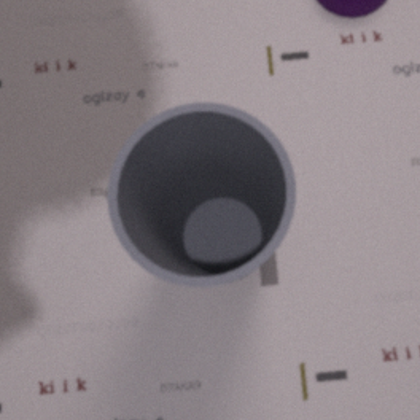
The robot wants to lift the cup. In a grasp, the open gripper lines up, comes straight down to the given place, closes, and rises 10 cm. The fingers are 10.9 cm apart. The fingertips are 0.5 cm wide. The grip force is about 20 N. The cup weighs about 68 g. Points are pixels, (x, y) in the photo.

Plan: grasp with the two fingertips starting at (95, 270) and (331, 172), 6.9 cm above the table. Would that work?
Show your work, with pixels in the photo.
Way in: clear.
The fingers overlap it by 4.5 cm from their tips.
Width at the pads: 6.7 cm
Once gripped, the pads press on it head-on.
Weight: about 68 g
Center of mass: (214, 219), 0.3 cm horizontally from the middle of where it's gripped
The pads can hold that.
Answer: Yes.
